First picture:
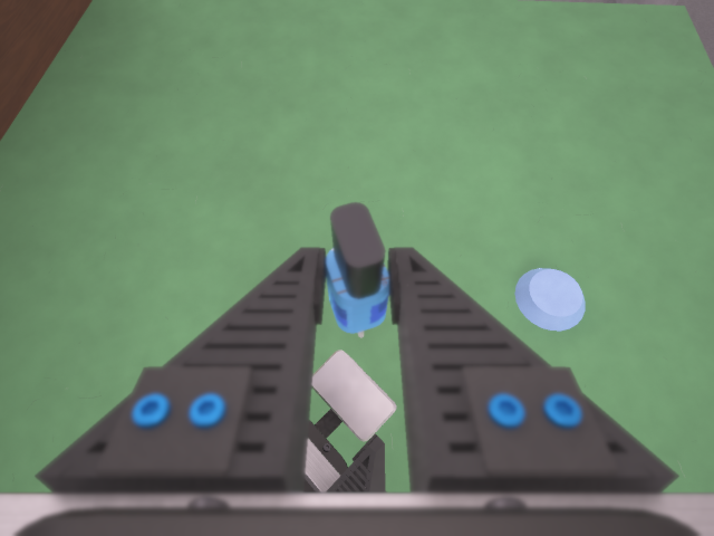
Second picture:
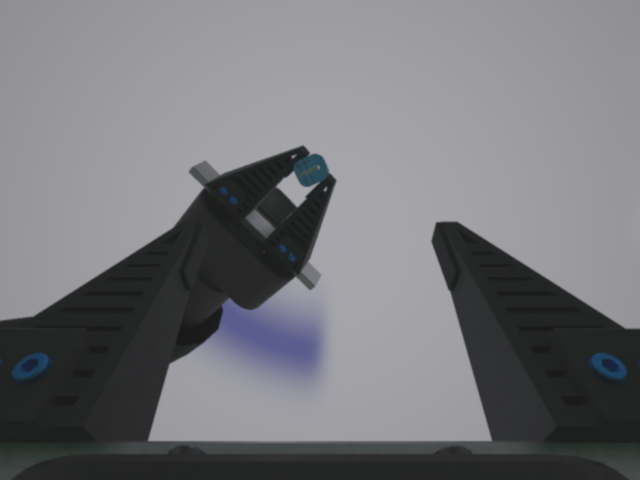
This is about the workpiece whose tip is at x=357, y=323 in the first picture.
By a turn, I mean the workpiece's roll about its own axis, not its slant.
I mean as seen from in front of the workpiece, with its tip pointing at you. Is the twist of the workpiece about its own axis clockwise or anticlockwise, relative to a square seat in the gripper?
Clockwise
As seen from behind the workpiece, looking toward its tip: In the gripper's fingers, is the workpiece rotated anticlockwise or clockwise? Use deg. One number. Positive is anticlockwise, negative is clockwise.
19
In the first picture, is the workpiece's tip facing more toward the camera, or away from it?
Away
